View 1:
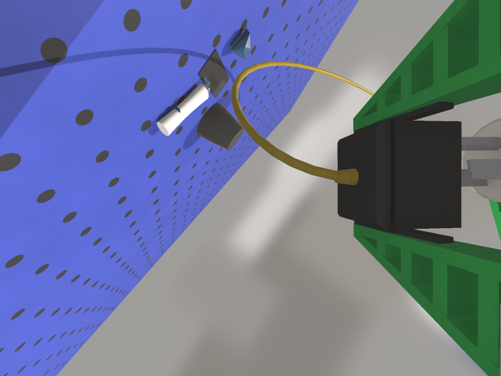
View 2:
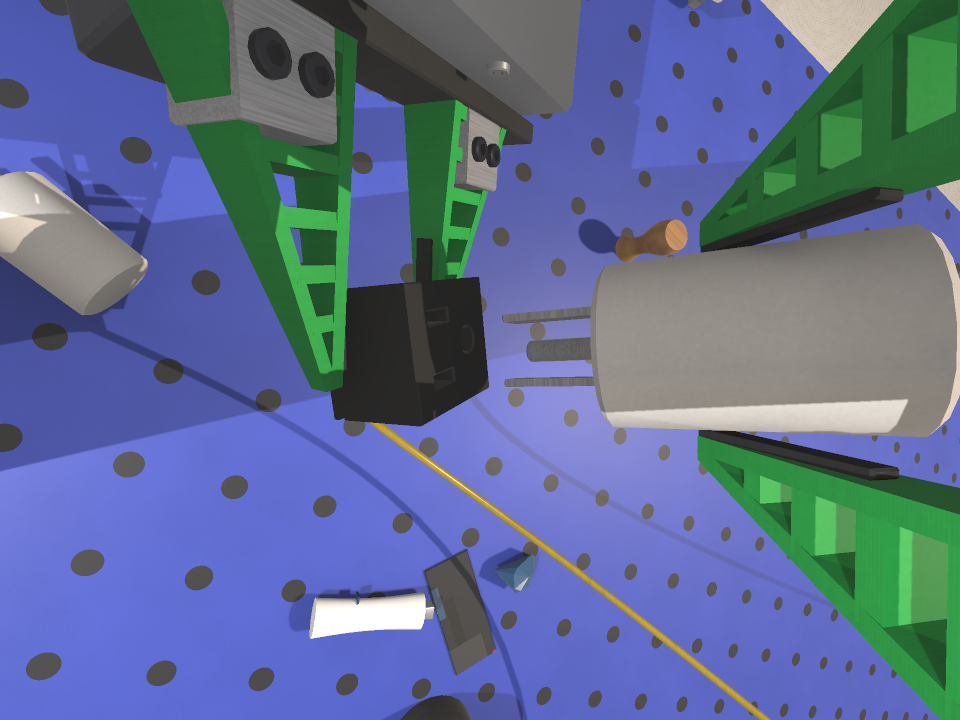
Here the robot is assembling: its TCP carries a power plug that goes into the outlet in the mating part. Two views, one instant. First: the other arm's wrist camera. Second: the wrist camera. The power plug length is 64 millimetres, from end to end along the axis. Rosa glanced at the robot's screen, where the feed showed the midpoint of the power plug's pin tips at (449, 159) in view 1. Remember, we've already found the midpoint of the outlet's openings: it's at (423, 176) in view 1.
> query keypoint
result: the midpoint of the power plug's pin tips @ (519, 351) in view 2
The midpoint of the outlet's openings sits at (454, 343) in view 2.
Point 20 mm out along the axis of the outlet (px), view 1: (478, 176)
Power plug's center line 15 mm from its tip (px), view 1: (490, 159)
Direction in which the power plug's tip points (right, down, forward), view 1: [-1.00, 0.01, -0.04]
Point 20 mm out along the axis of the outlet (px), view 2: (543, 341)
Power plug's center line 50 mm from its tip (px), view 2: (806, 336)
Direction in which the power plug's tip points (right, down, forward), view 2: [-0.88, 0.04, 0.47]
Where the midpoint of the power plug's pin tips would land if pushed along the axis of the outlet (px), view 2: (468, 351)
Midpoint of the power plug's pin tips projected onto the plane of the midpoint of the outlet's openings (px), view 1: (416, 159)
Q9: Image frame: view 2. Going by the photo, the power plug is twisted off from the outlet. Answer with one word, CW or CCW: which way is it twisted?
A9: CW
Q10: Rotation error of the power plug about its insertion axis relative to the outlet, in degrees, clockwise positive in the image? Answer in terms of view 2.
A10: +11
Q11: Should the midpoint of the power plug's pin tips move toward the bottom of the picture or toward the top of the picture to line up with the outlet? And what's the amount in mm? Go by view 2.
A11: Up, 1.8 mm
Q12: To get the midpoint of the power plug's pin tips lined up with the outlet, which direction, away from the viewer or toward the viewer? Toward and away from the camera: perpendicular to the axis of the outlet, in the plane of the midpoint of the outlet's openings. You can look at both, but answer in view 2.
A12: Toward
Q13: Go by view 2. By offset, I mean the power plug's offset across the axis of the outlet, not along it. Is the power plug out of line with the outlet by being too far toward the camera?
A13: No
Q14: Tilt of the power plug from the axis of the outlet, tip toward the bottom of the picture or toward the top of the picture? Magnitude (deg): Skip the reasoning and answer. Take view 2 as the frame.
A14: Down, 2 degrees
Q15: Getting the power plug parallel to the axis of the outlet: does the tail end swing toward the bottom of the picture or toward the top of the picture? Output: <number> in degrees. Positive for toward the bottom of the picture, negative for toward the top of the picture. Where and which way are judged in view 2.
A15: 2
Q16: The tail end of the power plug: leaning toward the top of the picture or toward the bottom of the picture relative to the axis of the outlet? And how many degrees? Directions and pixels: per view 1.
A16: 0 degrees
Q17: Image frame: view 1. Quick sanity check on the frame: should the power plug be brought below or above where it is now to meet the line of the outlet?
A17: Below
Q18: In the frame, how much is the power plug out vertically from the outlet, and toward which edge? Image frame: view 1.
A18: 5.7 mm, toward the top edge
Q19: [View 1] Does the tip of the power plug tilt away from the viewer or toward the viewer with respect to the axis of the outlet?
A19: Away
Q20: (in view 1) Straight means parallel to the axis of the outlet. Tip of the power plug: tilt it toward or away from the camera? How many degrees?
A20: Toward, 2°
